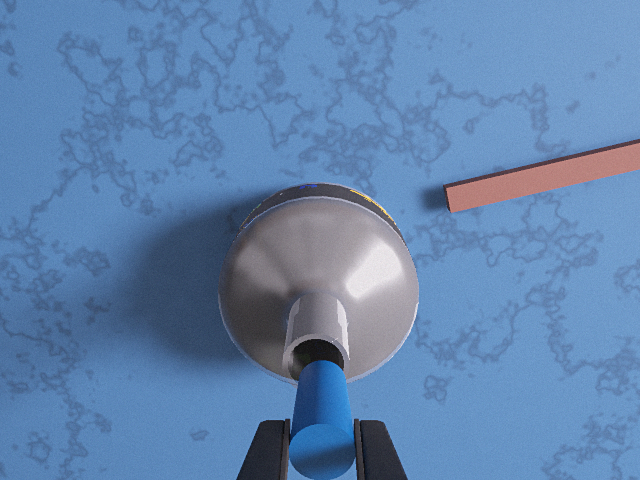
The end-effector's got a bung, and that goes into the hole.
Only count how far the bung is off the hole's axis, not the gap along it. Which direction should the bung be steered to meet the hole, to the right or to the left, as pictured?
It should be steered to the left.

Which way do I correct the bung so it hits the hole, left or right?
left

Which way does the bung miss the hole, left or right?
right

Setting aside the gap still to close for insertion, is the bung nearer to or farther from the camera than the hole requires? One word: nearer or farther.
farther

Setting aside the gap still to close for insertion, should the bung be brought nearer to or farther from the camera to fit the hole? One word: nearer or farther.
nearer

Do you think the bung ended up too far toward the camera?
No

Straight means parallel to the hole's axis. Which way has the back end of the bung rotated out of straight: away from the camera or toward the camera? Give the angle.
Away from the camera, 2°
